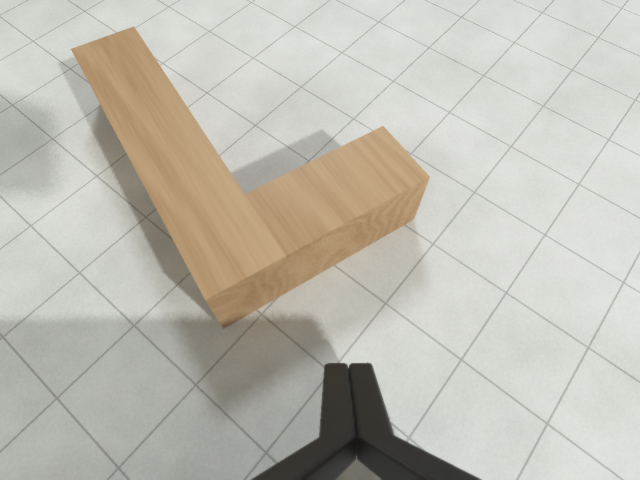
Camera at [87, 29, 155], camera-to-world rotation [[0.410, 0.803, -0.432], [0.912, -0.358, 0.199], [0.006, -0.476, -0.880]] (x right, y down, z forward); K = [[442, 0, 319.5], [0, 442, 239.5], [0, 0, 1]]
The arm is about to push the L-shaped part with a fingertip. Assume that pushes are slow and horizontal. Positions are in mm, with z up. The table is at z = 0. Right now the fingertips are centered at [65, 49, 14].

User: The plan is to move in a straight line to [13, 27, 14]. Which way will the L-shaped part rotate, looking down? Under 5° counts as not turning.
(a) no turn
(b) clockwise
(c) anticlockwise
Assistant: b

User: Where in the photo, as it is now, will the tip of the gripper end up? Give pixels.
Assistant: [225, 263]
